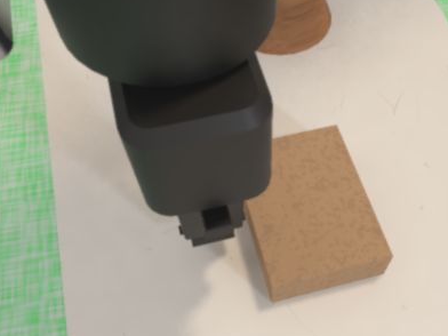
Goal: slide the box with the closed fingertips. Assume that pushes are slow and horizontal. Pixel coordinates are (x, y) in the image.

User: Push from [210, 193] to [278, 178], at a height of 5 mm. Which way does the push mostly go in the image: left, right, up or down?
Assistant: right

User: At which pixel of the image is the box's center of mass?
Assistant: [305, 209]

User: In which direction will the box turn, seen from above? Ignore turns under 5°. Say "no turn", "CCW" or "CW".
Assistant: CW
